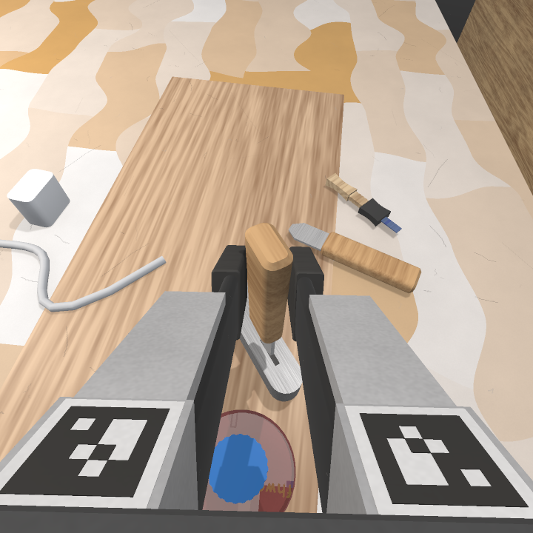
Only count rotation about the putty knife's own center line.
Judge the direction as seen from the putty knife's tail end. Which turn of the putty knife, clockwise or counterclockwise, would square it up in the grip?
clockwise

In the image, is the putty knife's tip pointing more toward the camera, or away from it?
away

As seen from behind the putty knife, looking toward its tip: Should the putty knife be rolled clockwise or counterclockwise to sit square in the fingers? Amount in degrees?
28 deg clockwise
